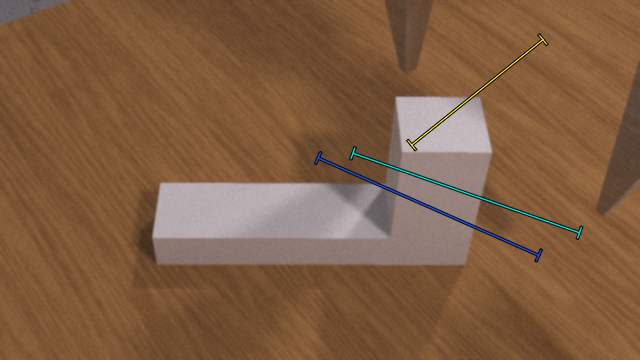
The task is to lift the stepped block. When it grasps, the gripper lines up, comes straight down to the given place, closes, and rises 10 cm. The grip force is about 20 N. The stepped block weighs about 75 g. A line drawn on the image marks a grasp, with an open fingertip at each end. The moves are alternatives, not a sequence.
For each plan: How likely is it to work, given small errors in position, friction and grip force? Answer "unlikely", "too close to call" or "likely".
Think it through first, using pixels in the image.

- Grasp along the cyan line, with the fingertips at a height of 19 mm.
Open fingertips: [352, 153] and [579, 232]
Way in: clear.
The fingers overlap it by 41 mm from their tips.
Width at the pads: 32 mm
Once gripped, the pads press on it about 10° from head-on.
Weight: about 75 g
Center of mass: [361, 201], 32 mm horizontally from the middle of where it's gripped
The pads can hold that.
Answer: likely

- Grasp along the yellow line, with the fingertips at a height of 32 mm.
Open fingertips: [411, 145] and [542, 39]
Way in: a finger hits the stepped block at [421, 97].
Answer: unlikely
